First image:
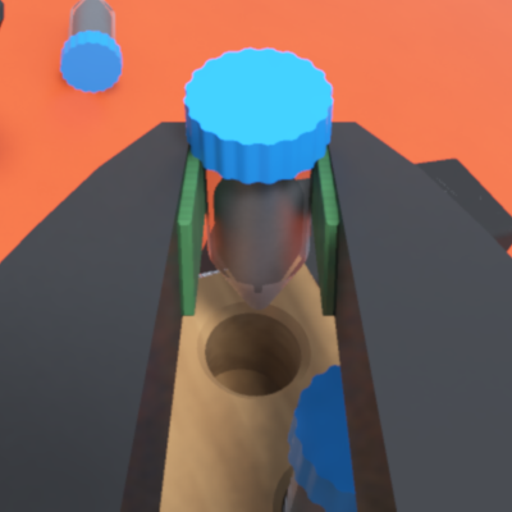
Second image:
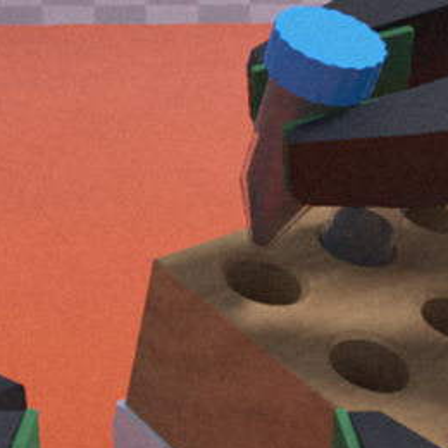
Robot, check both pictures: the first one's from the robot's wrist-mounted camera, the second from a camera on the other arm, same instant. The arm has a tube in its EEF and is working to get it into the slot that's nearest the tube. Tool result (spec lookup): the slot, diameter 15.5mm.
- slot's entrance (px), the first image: [254, 348]
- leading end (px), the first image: [258, 300]
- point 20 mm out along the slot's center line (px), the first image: [268, 270]
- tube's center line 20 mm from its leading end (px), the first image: [258, 214]
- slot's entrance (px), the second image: [265, 277]
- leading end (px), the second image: [259, 244]
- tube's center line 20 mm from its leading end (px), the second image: [289, 155]
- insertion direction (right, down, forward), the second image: [-0.19, 0.71, 0.68]
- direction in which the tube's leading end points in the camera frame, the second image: [-0.21, 0.63, 0.75]
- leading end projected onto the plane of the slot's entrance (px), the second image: [249, 278]
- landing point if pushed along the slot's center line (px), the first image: [253, 329]

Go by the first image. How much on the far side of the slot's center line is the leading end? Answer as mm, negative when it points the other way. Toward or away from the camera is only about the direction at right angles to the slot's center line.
4

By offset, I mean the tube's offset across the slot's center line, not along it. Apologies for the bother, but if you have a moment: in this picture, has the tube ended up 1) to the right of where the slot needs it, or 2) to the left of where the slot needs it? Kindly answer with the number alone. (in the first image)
2

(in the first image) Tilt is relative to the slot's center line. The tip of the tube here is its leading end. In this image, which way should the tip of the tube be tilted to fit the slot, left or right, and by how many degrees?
Left, 6 degrees

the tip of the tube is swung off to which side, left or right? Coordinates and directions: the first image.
right

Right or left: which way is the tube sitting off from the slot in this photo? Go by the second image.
left

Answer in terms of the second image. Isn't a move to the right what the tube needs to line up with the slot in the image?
Yes
